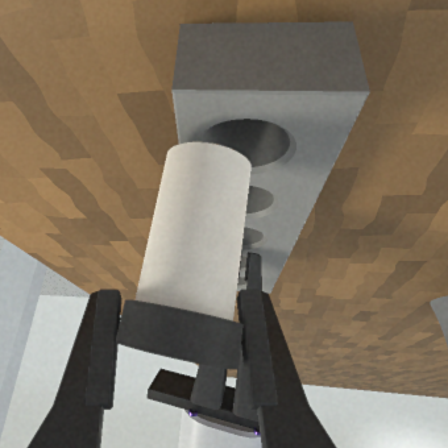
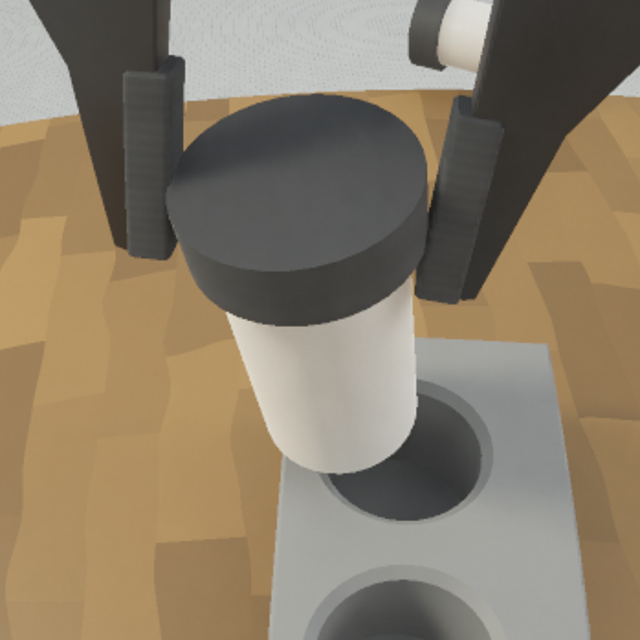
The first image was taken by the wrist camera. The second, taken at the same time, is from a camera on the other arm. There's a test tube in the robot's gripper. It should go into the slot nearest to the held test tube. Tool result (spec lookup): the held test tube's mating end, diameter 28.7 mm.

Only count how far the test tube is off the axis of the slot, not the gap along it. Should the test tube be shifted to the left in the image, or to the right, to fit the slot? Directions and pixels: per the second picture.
It should be shifted to the right.
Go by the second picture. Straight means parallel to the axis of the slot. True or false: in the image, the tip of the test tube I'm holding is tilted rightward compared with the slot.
True
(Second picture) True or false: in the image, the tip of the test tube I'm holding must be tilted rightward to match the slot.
False
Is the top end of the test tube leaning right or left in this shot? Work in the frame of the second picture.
Left.
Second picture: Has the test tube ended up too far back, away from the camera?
Yes
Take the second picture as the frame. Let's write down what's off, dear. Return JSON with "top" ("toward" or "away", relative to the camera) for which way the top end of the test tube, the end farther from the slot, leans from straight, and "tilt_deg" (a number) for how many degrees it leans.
{"top": "toward", "tilt_deg": 8}
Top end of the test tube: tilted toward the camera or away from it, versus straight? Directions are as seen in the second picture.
Toward
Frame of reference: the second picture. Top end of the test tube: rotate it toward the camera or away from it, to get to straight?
Away
